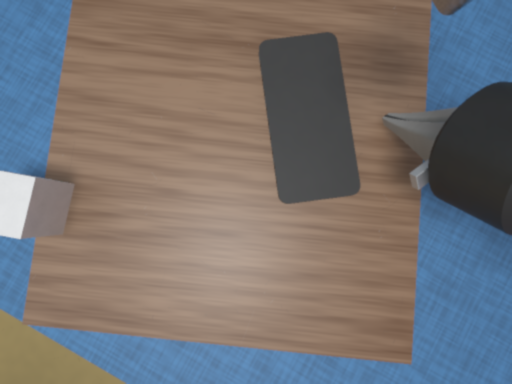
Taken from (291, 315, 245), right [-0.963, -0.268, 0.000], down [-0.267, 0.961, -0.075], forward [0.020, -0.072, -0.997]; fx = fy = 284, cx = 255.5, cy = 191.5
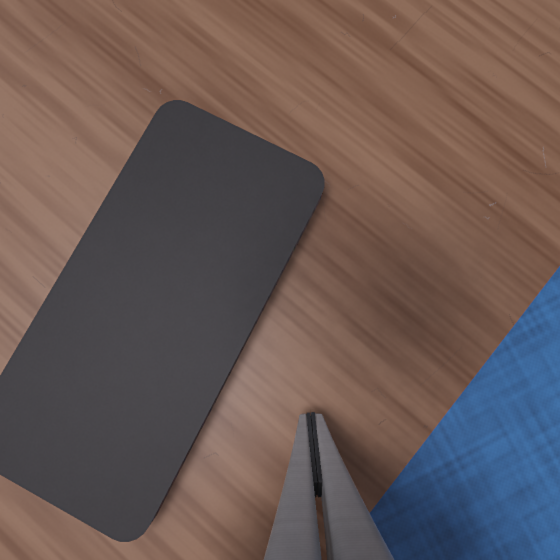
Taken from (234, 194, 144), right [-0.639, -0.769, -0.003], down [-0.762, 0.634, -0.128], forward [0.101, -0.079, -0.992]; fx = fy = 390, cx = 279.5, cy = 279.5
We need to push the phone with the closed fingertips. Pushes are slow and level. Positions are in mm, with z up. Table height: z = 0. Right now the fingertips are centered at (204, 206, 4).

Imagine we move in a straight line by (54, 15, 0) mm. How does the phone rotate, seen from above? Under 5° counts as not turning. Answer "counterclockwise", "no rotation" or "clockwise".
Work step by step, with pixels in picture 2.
The push goes from (310, 419) to (180, 327).
In picture 2, it goes mostly left.
The center of mass is at (156, 305).
The push's line passes through the center of mass.
Pushing left, through the center of mass, slides it with almost no turn.
Answer: no rotation
